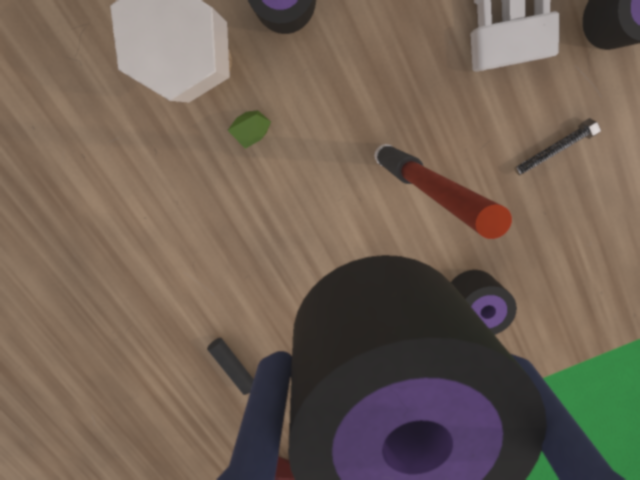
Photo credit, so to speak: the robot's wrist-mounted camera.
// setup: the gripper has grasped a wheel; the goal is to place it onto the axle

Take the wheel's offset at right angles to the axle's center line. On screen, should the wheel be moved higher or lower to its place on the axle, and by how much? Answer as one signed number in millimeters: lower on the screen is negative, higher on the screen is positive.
+15 mm

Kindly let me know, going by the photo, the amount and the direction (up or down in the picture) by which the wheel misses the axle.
Down, 15 mm

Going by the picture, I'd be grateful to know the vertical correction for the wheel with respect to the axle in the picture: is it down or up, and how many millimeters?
Up, 15 mm

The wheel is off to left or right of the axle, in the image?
Left

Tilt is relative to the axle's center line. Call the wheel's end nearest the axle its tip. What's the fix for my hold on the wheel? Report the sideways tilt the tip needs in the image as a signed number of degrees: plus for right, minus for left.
3°

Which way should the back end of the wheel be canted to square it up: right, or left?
It should be canted left.

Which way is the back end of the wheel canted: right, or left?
It's canted right.
